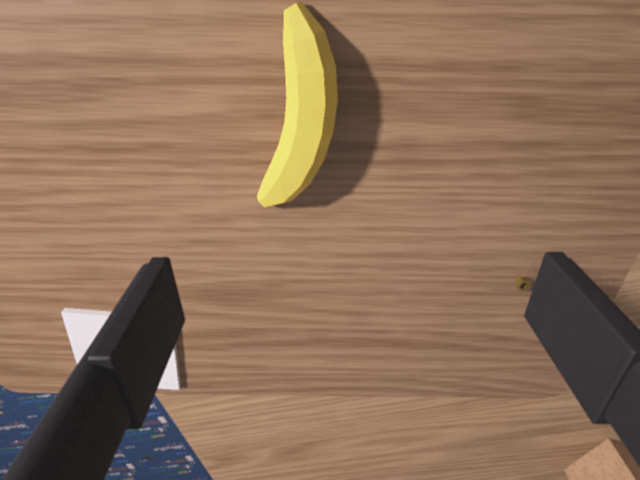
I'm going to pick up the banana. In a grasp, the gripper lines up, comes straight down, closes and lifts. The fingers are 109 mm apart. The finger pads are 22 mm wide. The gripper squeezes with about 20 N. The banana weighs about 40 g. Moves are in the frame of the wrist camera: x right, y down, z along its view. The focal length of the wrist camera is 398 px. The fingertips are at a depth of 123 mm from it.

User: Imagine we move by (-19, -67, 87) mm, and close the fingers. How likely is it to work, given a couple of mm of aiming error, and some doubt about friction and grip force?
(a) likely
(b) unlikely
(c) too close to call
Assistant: b

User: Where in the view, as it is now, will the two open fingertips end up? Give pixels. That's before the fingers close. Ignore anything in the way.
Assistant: (201, 141) and (408, 138)

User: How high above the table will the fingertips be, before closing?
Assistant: 27 mm

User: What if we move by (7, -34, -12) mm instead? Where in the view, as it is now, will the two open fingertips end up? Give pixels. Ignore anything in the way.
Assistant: (188, 174) and (582, 168)

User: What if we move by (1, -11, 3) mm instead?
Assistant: (184, 253) and (531, 248)
